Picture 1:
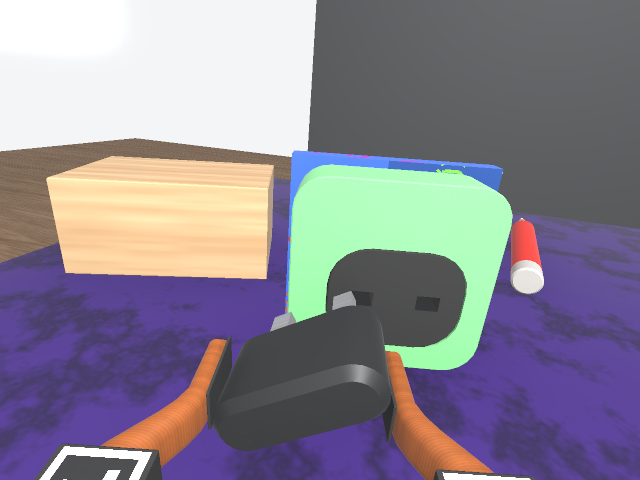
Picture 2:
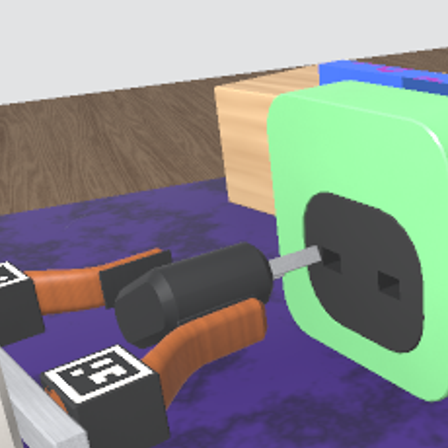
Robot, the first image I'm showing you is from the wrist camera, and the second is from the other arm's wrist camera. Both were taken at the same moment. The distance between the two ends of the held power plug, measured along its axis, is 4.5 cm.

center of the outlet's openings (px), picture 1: [394, 301]
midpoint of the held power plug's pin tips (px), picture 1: [314, 308]
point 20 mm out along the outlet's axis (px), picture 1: [405, 338]
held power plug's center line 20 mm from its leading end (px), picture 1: [308, 345]
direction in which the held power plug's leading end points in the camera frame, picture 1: [0.10, -0.35, 0.93]
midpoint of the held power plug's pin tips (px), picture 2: [296, 262]
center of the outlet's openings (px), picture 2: [359, 272]
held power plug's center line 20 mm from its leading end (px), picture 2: [230, 284]
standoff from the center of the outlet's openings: 0.7 mm
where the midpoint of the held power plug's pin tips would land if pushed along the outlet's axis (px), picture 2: [298, 262]
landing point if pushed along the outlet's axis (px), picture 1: [314, 307]
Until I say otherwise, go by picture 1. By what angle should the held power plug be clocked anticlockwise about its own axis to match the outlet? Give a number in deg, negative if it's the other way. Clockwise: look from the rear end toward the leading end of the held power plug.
-28
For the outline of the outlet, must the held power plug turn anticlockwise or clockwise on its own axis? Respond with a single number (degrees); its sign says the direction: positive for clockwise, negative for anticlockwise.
28
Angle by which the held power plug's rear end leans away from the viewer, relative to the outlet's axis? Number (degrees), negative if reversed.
0
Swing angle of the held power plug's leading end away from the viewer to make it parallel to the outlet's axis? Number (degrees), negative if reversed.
0
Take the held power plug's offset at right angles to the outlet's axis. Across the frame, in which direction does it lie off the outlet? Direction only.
left
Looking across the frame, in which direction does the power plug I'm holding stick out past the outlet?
To the left.
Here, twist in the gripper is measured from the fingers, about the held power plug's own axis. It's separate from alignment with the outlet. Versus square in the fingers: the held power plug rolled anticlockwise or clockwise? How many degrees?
28° anticlockwise
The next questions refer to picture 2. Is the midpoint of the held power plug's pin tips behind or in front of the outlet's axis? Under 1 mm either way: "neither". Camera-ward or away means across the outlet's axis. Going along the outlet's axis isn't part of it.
behind
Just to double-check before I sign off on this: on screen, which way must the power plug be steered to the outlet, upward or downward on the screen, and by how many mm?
Downward, 7.7 mm
